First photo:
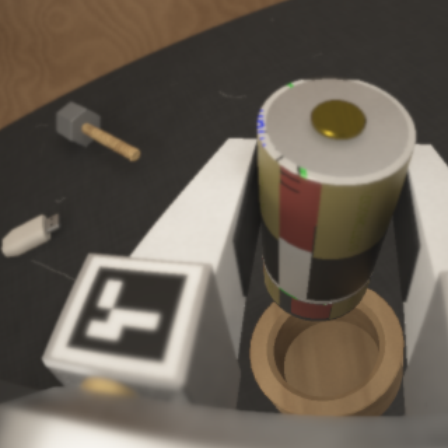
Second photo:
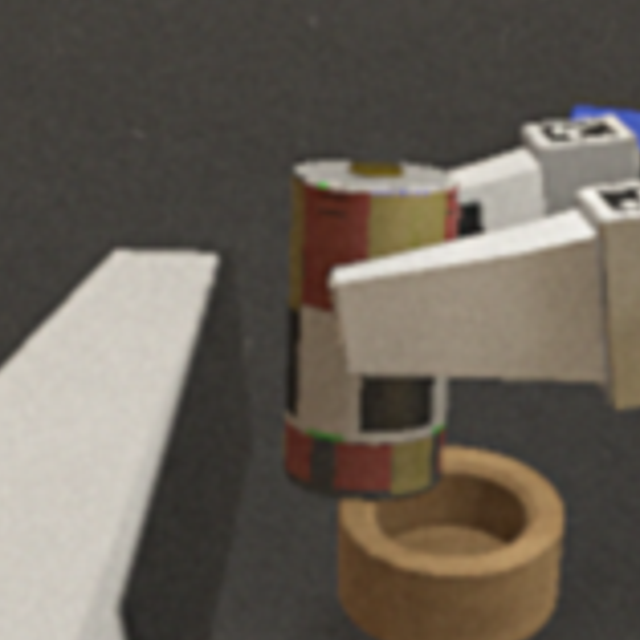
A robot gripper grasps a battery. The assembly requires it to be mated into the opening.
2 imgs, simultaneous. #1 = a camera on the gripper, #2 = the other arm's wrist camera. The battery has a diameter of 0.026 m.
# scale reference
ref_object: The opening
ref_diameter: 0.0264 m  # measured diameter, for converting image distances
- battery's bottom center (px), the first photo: (316, 274)
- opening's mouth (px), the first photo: (325, 344)
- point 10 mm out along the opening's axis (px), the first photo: (319, 327)
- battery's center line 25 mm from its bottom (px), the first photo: (324, 214)
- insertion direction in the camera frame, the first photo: [0.14, 0.69, 0.71]
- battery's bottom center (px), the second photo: (362, 474)
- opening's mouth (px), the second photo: (451, 506)
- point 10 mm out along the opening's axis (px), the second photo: (454, 457)
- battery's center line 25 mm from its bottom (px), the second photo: (369, 328)
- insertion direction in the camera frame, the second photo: [-0.05, 0.86, 0.51]
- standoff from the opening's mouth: 8 mm
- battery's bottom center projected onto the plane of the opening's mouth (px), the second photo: (361, 515)
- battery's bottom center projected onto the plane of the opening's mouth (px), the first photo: (321, 290)
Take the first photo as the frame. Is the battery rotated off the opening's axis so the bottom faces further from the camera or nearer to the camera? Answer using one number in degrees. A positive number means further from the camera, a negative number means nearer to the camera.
6.6
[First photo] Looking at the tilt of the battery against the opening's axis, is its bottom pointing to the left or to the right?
left
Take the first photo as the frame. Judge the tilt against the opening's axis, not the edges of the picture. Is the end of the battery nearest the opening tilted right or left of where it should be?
left
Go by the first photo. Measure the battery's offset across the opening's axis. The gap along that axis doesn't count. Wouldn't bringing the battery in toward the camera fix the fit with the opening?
Yes
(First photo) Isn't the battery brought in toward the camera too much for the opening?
No
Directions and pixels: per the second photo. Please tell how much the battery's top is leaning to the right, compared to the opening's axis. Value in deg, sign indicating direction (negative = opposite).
1.2
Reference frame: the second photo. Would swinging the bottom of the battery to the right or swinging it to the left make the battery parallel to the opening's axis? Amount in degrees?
1.2 deg right
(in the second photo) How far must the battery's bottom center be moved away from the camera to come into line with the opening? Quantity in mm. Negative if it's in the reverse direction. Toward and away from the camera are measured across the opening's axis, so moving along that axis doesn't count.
4
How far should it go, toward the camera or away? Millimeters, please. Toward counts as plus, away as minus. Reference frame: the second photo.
-4 mm
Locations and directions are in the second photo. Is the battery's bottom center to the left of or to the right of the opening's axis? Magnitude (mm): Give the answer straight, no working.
15 mm left
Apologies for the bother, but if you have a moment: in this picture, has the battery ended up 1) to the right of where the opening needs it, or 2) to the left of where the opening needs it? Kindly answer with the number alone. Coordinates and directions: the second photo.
2
